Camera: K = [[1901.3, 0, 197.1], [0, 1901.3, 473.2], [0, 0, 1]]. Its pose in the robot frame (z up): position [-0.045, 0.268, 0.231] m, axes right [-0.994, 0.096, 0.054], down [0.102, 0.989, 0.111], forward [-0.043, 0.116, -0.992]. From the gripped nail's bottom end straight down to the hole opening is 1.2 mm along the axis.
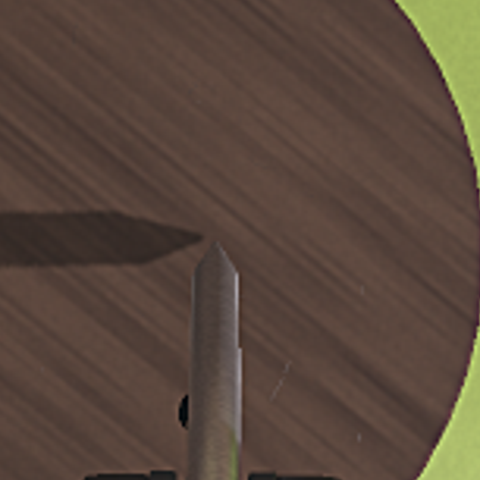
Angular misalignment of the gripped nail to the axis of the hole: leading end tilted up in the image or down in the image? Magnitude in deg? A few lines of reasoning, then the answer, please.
Leading end at (215, 244)
30 mm back along its center line: (213, 427)
If it were straight, that would be at (239, 240)
The difference has a component of 189.0 px down in the image
At about 12.27 px/mm, that's 189.0 / 12.27 = 15.4 mm
Its tail end leans asin(15.4 / 30) = 31° that way, so its leading end points up in the image
=> up, 31°

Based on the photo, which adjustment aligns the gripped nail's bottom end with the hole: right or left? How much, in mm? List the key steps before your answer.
Leading end at (215, 244), hole at (203, 412)
Gap along the axis ≈ 1.2 mm
Pushed straight in, it lands at (214, 244)
Its miss has a component of 11.4 px right
Scale that way ≈ 10.3 px/mm
Offset = 11.4 / 10.3 = 1.1 mm
=> left, 1.1 mm

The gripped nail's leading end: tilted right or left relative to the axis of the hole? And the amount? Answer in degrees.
right, 3°

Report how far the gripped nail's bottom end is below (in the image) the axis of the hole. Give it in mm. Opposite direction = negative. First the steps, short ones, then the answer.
Leading end at (215, 244), hole at (203, 412)
Gap along the axis ≈ 1.2 mm
Pushed straight in, it lands at (214, 244)
Its miss has a component of 168.7 px up in the image
Scale that way ≈ 10.35 px/mm
Offset = 168.7 / 10.35 = 16.3 mm
=> -16.3

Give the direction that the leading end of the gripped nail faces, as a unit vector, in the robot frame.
[-0.11, -0.51, -0.86]

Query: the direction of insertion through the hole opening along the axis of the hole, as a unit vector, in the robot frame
[0.00, 0.00, -1.00]

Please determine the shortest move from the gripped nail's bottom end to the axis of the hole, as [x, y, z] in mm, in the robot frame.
[2.7, 16.1, 0.0]

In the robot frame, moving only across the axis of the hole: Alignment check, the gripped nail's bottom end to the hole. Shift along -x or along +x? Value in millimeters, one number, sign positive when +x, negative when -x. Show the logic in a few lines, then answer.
Move right ≈ -1.1 mm, along [-1.00, 0.10, 0.00]
Move down in the image ≈ 16.3 mm, along [0.10, 1.00, 0.00]
x: -1.1 × -1.0 + 16.3 × 0.1 = 2.7 mm
=> 2.7
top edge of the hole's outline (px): (203, 388)
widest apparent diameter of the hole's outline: 49 px
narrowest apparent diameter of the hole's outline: 49 px
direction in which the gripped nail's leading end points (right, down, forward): [0.01, -0.61, 0.80]
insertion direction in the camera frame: [-0.05, -0.11, 0.99]
